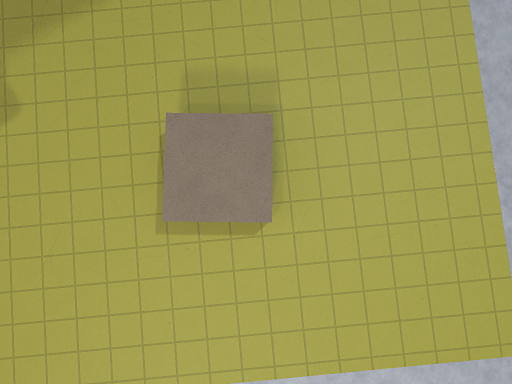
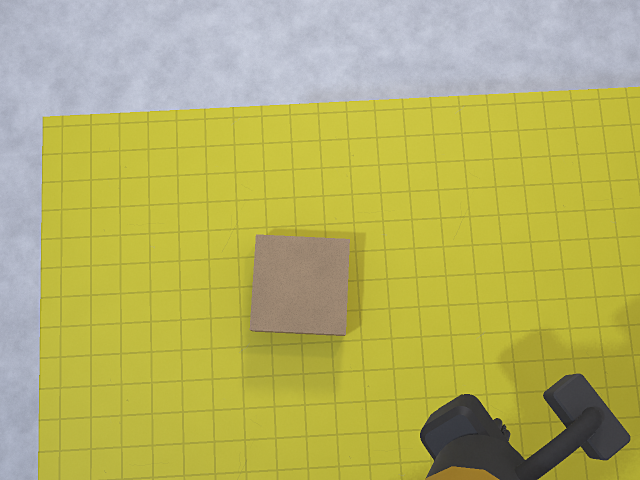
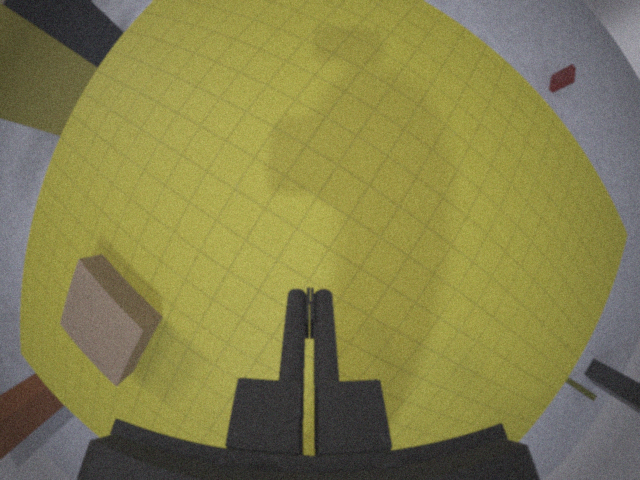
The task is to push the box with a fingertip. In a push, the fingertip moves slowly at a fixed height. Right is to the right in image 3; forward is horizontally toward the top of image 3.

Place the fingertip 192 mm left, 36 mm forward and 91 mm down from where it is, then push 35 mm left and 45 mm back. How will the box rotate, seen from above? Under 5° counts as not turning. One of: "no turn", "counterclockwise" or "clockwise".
counterclockwise
